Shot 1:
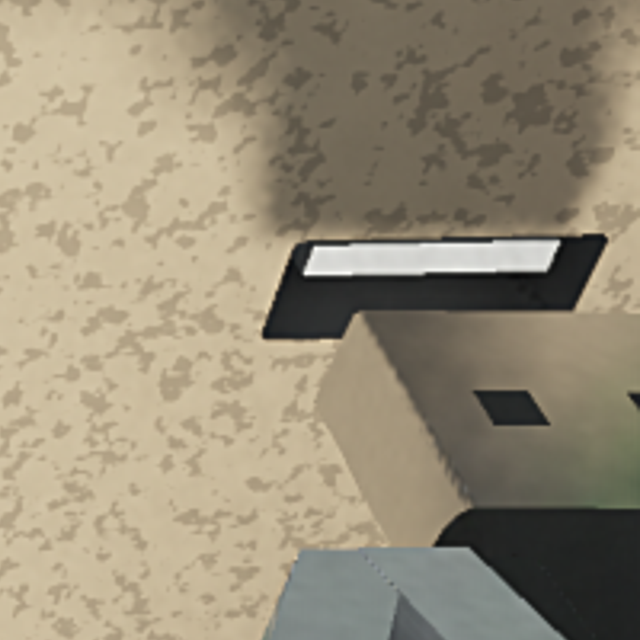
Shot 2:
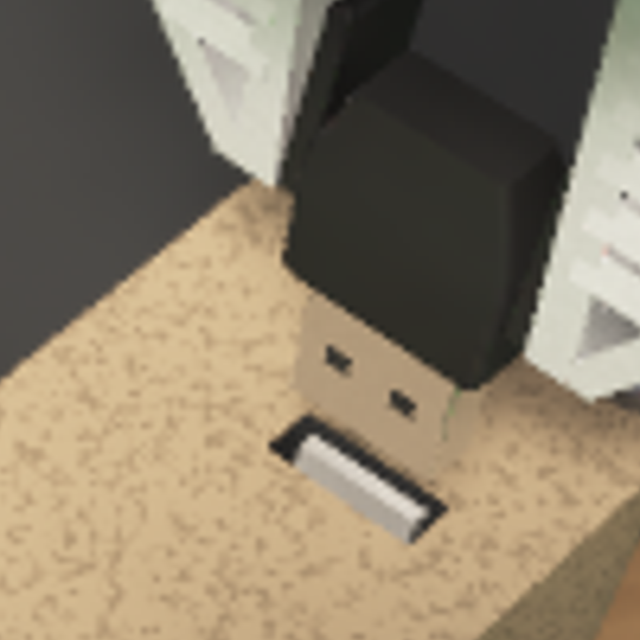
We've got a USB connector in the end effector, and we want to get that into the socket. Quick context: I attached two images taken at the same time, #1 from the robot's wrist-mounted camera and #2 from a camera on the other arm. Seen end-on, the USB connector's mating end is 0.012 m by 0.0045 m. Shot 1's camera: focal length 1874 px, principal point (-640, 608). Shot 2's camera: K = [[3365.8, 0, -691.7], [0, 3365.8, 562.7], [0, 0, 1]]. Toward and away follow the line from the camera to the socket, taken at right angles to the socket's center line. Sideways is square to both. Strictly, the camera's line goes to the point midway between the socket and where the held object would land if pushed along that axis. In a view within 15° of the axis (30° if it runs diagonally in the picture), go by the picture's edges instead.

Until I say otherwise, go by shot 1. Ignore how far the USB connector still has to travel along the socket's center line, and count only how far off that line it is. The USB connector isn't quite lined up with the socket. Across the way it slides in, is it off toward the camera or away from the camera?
toward
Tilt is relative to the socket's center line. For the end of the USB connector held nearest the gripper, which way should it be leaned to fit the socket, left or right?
right
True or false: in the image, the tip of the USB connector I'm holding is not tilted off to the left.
True
